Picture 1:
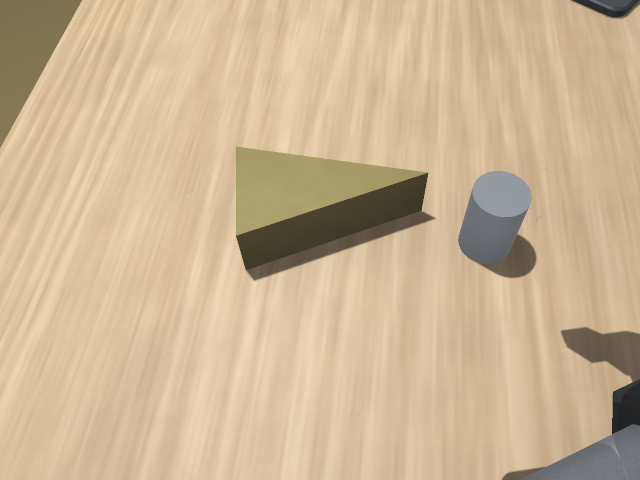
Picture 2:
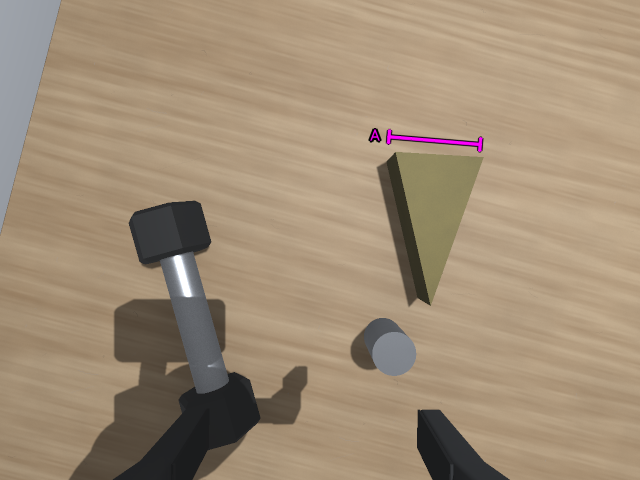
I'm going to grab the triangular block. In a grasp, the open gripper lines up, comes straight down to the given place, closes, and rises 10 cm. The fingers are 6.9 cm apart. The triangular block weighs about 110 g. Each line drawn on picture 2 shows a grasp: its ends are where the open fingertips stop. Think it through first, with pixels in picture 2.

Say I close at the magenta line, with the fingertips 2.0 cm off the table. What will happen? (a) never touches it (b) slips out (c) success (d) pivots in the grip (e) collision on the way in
Open fingertips: [389, 136] and [480, 144]
Way in: clear.
Between the pads: nothing. They close 0.7 cm to the side of it.
Answer: a
